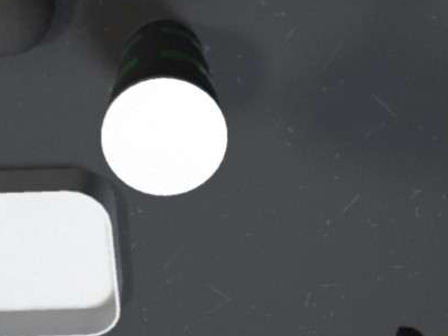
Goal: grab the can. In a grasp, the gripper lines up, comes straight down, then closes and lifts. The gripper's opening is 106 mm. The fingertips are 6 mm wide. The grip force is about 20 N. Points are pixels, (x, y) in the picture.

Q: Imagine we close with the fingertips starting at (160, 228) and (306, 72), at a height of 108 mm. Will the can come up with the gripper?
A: No
